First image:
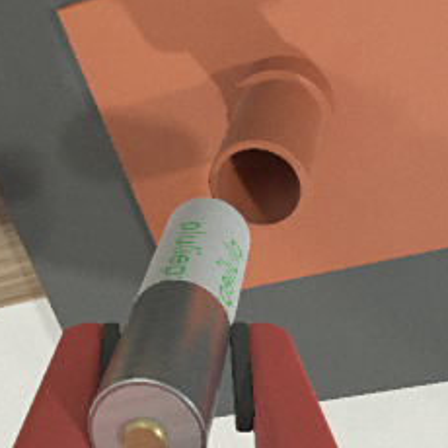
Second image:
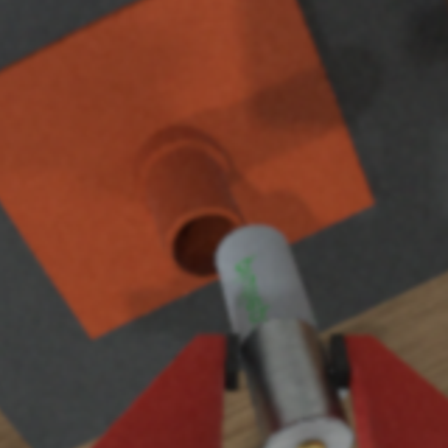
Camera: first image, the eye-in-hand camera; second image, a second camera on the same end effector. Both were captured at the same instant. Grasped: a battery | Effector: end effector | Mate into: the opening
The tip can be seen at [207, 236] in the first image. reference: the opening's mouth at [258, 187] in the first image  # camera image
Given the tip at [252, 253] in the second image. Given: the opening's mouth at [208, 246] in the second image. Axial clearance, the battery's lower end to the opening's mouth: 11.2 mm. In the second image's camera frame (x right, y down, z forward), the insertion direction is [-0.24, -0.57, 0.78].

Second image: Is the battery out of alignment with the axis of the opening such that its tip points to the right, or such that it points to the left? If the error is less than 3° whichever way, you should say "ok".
right
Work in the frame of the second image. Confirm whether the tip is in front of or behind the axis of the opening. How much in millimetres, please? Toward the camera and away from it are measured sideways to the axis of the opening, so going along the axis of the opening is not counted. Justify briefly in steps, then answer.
The second image: tip at [252, 253], opening at [208, 246]
The first image: tip at [207, 236], opening at [258, 187]
Let g be the gap along the axis, d the offset away from the second image's camera, and s the offset to the right in the second image
s ≈ 7.6 mm
In the second image it looks 4.6 mm out along the axis: 0.55 g + 0.83 d - 0.03 s = 4.6
In the first image it looks 10.4 mm out along the axis: 0.5 g - 0.73 d + 0.46 s = 10.4
Solving: g = 11.3 mm, d = -1.7 mm
Final answer: in front, 1.7 mm
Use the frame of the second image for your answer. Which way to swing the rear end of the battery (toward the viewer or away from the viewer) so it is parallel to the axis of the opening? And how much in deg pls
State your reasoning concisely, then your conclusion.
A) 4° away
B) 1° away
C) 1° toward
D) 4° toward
Tip at [252, 253]
30 mm back along its center line: [284, 360]
If it were straight, that would be at [294, 347]
The difference has a component of 8.8 px away from the viewer
At about 4.4 px/mm, that's 8.8 / 4.4 = 2.0 mm
Its rear end leans asin(2.0 / 30) = 4° that way, so its tip points toward the viewer
Final answer: D
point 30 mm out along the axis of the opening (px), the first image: [227, 287]
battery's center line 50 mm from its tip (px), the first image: [146, 436]
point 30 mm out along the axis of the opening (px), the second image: [241, 332]
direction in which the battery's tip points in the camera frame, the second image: [-0.18, -0.65, 0.74]
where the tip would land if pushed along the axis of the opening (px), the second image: [239, 225]
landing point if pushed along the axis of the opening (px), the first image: [220, 202]
